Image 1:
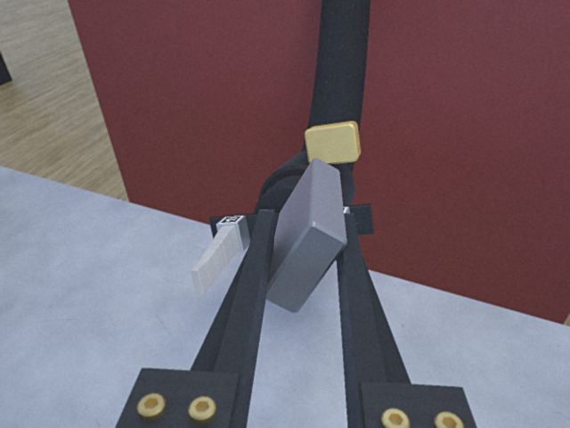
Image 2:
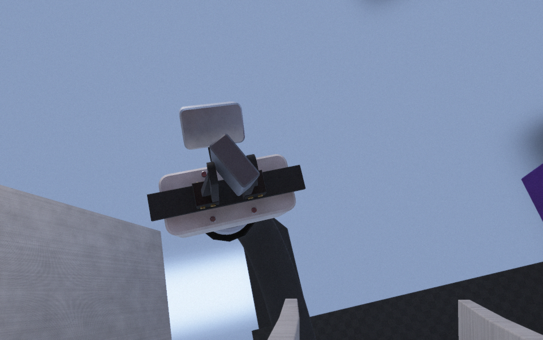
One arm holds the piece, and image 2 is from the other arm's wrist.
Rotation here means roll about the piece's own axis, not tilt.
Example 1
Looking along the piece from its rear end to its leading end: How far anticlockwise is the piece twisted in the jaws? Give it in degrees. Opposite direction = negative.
-28
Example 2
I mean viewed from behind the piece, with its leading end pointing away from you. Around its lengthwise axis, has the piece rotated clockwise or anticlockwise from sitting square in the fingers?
Clockwise
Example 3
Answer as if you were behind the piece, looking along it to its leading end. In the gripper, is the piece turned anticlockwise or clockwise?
Clockwise
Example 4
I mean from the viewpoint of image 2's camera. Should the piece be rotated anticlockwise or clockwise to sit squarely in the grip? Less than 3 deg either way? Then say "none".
Clockwise
